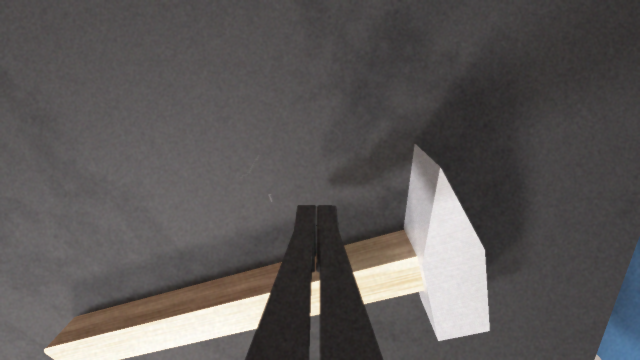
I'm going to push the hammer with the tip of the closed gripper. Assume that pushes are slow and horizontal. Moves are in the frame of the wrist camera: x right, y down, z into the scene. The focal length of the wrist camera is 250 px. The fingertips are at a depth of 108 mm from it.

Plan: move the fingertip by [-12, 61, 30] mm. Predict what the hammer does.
It slides, and turns counterclockwise by about 25° (seen from above).
